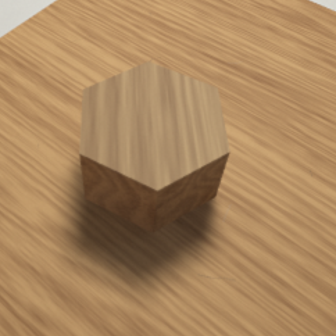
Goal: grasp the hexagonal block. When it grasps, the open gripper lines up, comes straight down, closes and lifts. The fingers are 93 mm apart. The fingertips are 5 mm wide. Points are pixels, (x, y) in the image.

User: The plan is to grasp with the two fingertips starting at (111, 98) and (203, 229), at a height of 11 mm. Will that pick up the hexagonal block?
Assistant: Yes
